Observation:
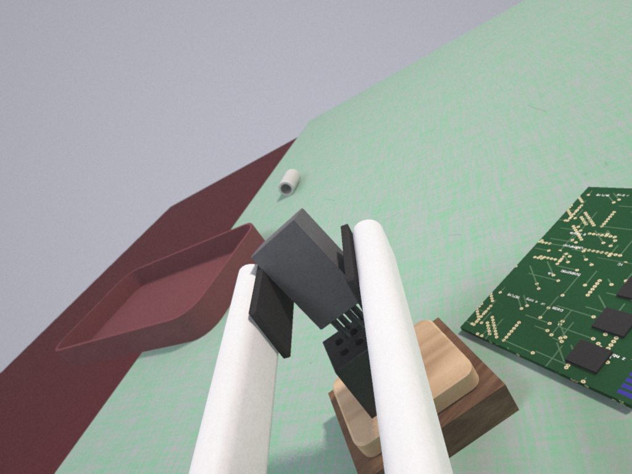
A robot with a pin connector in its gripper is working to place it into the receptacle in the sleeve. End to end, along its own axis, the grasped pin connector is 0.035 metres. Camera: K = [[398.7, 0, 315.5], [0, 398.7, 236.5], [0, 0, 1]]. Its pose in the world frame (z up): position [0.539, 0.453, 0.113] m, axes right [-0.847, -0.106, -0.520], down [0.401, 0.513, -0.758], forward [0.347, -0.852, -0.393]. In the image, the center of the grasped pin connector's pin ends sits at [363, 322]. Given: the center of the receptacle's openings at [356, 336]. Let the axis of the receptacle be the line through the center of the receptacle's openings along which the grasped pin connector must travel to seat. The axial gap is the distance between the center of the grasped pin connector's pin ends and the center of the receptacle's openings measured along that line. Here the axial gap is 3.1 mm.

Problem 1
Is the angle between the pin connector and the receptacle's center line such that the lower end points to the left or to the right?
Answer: Right
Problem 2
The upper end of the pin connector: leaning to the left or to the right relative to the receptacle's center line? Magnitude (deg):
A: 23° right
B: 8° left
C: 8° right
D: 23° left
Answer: B
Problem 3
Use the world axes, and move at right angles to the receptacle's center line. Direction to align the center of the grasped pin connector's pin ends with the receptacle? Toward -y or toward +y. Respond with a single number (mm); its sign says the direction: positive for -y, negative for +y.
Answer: -1
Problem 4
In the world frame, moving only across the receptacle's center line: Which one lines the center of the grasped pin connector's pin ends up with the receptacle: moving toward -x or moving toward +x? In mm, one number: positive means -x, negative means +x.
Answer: -4
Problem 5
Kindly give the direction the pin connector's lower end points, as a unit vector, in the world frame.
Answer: [-0.24, 0.19, -0.95]
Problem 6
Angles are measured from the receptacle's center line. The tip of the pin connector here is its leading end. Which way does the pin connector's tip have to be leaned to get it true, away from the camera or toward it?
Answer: Away
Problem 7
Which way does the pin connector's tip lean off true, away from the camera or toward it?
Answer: Toward
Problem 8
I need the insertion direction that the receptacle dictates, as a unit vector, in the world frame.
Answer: [0.00, 0.00, -1.00]
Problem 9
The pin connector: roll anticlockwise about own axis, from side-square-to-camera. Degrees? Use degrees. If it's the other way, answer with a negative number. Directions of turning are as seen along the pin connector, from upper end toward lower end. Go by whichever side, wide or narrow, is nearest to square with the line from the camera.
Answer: -24
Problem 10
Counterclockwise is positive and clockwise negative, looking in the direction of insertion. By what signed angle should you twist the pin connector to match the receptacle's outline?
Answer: +19°
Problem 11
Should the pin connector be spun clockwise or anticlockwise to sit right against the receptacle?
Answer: anticlockwise
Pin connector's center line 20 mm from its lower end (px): [314, 272]
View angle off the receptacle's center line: 52°
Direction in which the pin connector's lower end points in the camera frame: [0.68, 0.72, 0.13]
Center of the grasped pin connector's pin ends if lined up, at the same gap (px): [350, 329]
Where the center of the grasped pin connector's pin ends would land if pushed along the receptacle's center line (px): [368, 330]
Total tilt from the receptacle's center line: 18°
